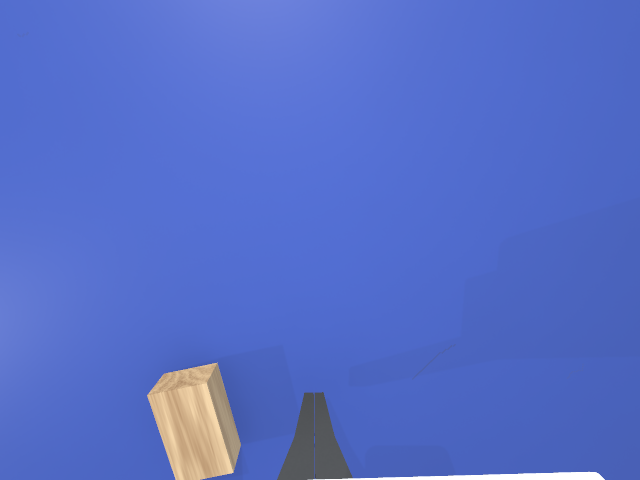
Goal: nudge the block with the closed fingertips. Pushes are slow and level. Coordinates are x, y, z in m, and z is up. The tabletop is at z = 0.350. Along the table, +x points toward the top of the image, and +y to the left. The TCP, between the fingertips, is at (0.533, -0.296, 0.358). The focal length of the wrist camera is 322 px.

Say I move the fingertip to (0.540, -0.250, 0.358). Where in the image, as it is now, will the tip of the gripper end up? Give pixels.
(192, 386)

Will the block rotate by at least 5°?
Yes.
